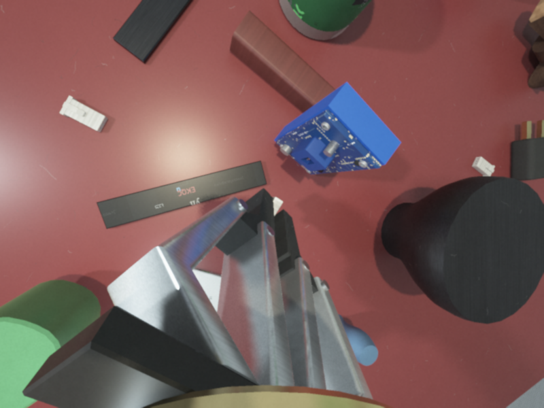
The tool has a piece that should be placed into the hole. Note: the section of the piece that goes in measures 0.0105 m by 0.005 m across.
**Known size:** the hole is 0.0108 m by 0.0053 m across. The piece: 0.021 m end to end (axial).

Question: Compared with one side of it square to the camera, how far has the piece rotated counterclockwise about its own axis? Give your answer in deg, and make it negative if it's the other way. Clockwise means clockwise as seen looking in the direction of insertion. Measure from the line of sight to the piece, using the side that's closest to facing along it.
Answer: -12
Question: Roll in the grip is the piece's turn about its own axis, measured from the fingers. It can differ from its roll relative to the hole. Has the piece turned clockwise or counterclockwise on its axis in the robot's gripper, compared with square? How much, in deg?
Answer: 12° counterclockwise
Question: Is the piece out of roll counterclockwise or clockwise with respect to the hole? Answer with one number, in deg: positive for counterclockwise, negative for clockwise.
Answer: +4
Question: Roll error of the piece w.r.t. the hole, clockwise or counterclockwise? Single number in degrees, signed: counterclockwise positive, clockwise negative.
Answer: +4
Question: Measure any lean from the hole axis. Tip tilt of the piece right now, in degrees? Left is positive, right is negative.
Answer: +6°
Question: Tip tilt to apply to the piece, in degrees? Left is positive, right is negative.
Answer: -6°
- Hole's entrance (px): [307, 161]
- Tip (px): [277, 199]
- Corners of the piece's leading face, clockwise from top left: [271, 196], [275, 196], [283, 201], [278, 201]
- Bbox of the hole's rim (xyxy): [300, 157, 314, 165]
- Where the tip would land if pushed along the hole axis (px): [308, 158]
